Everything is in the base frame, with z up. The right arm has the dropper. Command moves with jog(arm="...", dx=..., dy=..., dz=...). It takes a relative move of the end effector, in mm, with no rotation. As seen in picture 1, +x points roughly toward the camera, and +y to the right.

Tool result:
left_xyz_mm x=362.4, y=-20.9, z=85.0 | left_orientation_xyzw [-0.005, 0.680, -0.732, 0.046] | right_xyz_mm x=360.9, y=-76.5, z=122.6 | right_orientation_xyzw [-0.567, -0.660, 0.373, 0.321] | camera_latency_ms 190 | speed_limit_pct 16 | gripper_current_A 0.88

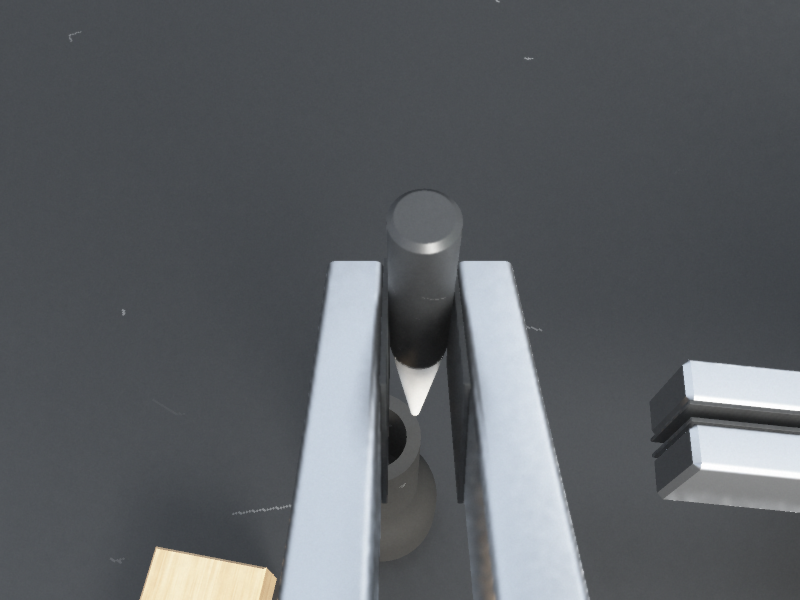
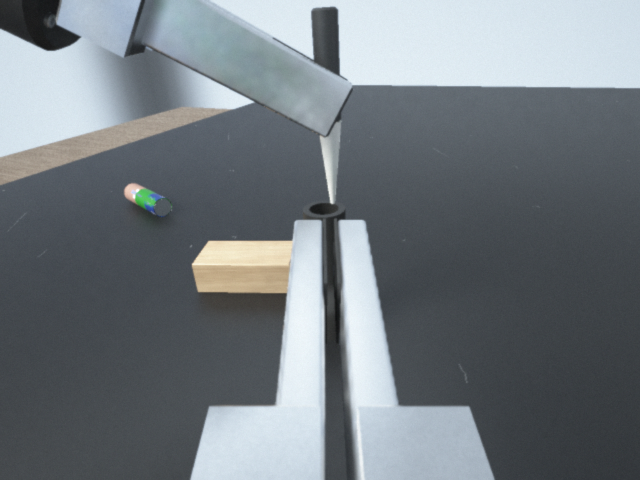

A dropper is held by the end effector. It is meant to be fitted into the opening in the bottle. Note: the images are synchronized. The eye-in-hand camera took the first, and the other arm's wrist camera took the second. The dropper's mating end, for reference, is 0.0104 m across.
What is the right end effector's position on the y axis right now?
-76.5 mm
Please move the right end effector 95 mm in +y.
jog(arm="right", dx=0.0, dy=95.0, dz=0.0)
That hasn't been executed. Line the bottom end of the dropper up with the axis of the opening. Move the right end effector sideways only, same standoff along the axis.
jog(arm="right", dx=5.2, dy=-8.6, dz=0.0)
